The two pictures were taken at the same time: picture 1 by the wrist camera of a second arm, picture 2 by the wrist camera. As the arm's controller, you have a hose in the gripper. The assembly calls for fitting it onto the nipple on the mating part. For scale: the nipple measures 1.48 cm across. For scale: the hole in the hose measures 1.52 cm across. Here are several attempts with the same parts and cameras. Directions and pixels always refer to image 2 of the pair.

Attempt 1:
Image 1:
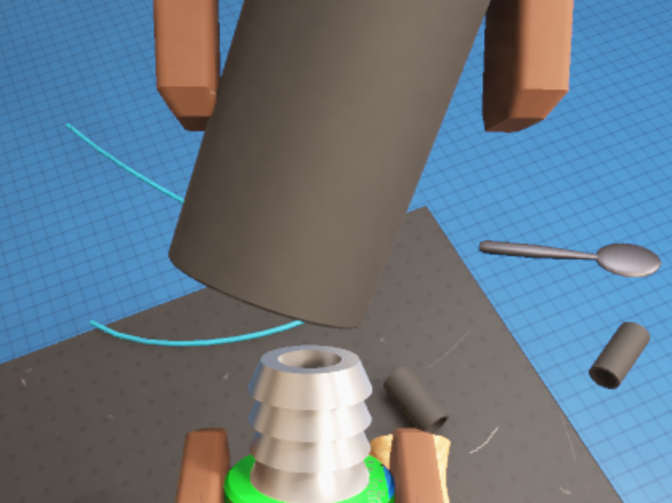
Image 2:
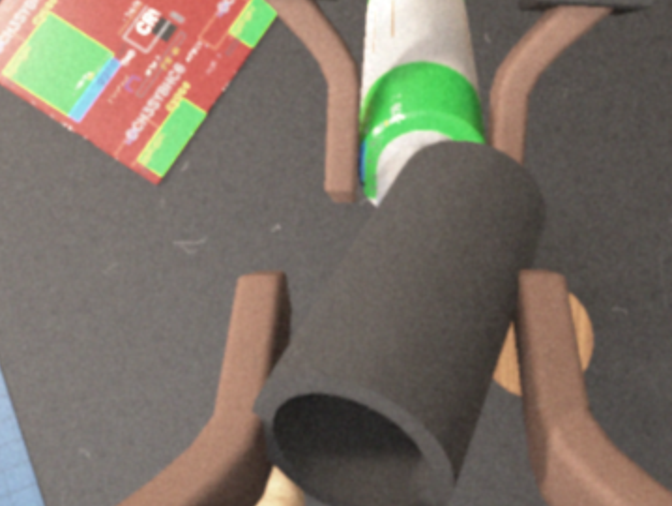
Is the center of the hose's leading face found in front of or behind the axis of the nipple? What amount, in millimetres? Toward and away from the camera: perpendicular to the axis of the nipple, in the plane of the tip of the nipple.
In front, 12 mm

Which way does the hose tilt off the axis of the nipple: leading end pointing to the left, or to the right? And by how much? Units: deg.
Right, 20°
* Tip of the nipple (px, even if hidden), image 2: [426, 229]

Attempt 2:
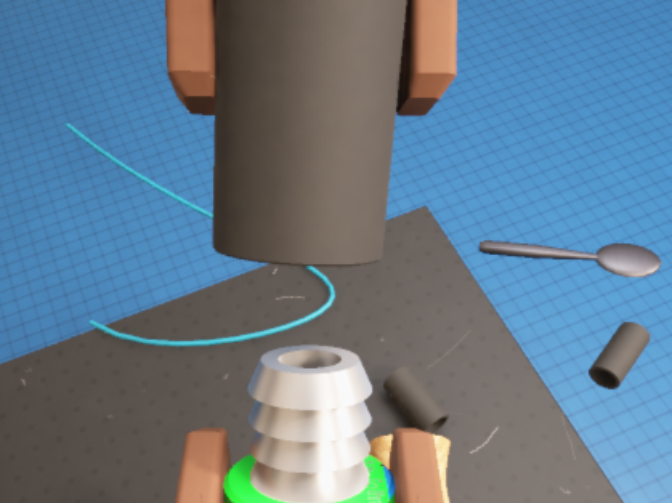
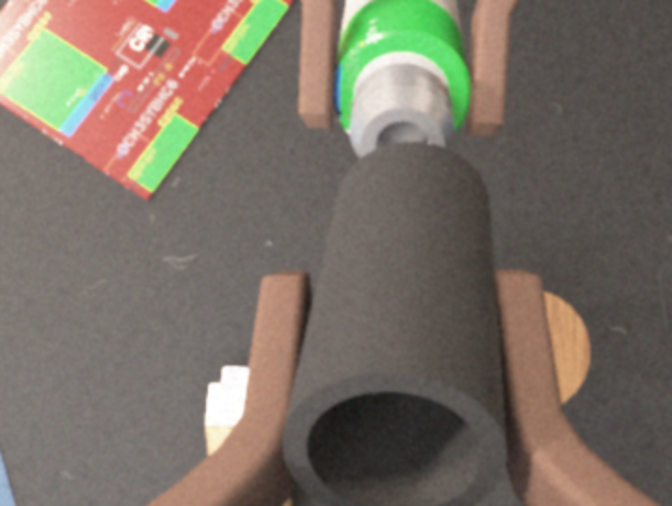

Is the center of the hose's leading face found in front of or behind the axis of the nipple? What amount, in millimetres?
Behind, 2 mm

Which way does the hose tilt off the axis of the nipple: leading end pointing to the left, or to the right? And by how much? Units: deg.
Right, 3°
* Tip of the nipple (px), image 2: [402, 145]

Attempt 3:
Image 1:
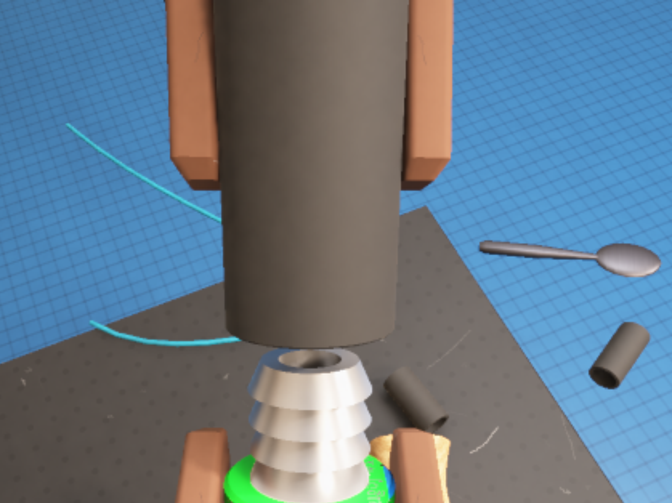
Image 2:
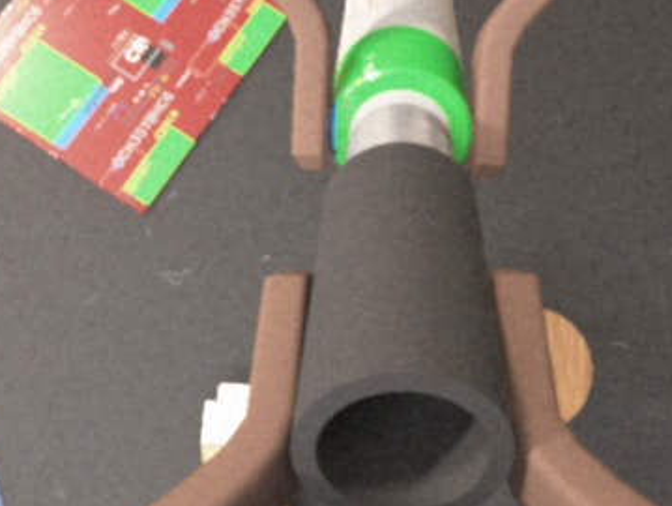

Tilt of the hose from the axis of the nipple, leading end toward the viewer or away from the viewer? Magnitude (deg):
0°

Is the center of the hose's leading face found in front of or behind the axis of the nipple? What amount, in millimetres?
0 mm

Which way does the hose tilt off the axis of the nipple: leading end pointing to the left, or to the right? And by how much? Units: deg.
0°
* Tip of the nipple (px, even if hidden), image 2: [400, 191]

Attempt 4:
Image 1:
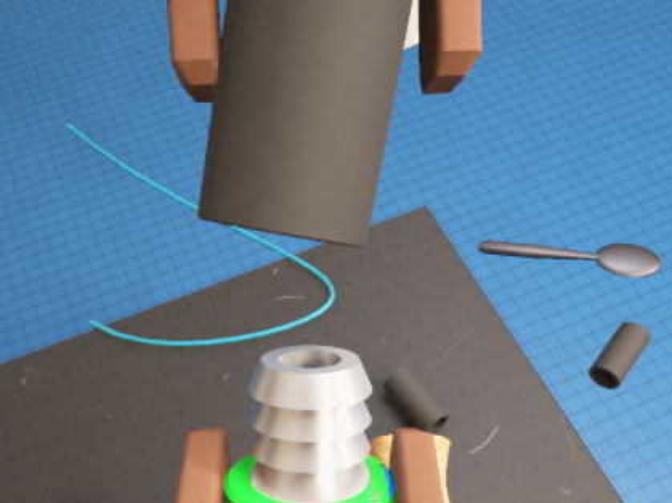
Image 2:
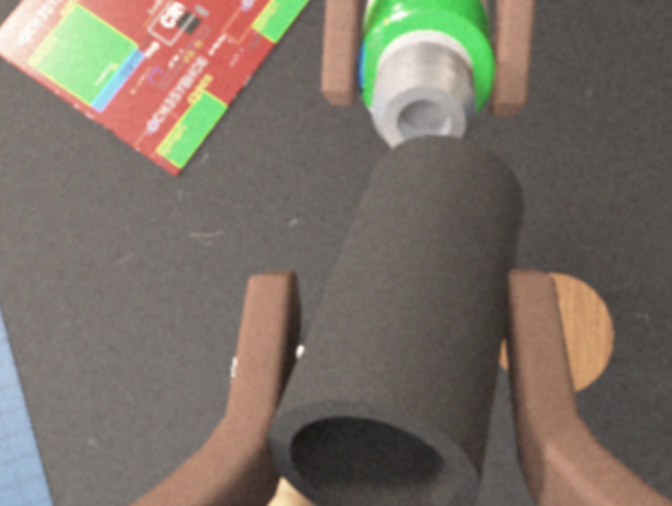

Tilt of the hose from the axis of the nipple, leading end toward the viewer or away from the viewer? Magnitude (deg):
Toward, 5°

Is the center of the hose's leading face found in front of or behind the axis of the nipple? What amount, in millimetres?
Behind, 3 mm

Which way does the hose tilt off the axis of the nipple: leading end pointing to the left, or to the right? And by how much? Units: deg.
Right, 10°
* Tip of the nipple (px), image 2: [423, 123]
